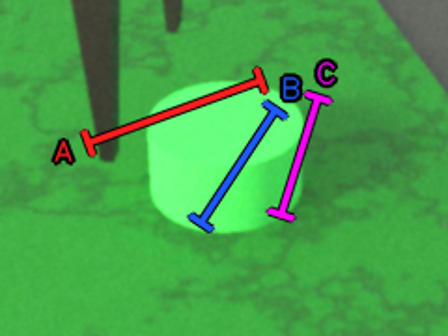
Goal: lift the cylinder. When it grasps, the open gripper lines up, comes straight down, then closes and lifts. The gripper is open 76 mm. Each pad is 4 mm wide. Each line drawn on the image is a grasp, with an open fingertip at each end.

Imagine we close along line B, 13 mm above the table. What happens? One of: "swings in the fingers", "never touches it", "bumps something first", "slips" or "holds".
holds
